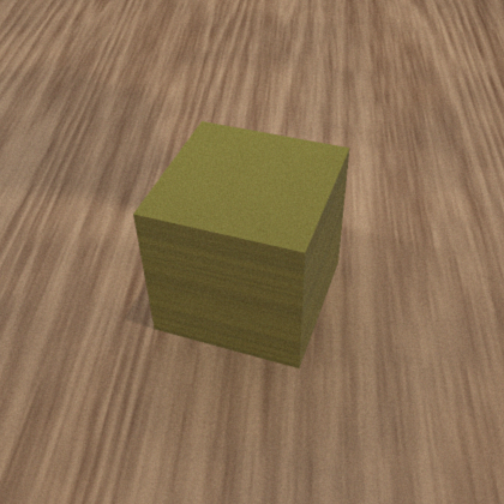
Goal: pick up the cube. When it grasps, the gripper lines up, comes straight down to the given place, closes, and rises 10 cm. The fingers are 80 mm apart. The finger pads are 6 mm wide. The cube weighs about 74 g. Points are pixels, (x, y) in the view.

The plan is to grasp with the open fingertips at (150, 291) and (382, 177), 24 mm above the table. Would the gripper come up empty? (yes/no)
no
